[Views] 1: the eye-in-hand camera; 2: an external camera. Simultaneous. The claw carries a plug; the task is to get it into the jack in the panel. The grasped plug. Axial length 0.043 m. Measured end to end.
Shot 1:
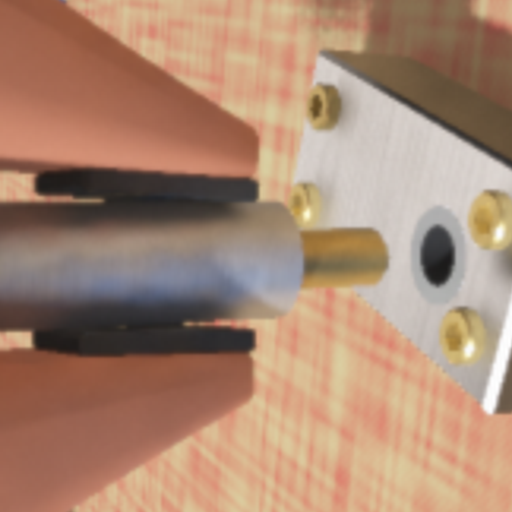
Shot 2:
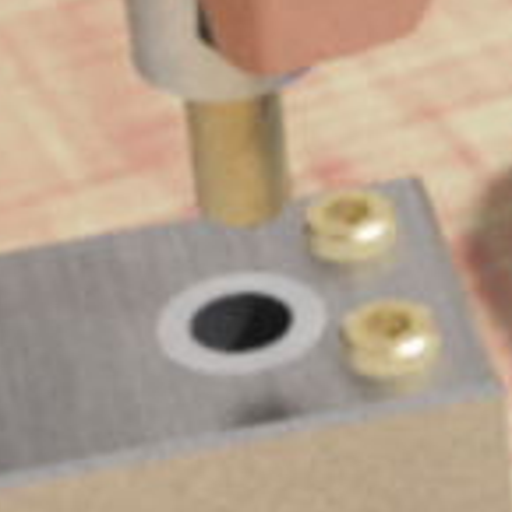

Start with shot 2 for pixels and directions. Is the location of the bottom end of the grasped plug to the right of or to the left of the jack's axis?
Right
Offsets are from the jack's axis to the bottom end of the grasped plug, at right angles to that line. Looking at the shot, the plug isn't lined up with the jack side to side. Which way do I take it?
Left
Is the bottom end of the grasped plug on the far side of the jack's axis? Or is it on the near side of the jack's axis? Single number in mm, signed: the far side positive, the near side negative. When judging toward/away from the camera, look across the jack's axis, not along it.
0.5
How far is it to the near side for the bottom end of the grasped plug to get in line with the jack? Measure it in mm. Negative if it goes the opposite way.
0.5
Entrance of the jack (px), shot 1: [437, 255]
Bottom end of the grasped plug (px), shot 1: [378, 256]
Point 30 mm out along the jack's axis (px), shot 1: [150, 255]
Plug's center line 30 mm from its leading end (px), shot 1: [70, 264]
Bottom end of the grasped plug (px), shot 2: [245, 209]
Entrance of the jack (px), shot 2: [241, 323]
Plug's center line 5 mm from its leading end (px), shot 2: [237, 137]
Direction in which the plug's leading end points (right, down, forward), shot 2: [0.09, 0.77, 0.63]
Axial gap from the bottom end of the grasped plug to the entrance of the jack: 7.5 mm
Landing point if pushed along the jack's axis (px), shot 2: [258, 316]
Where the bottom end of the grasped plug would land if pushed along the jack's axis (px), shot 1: [444, 256]
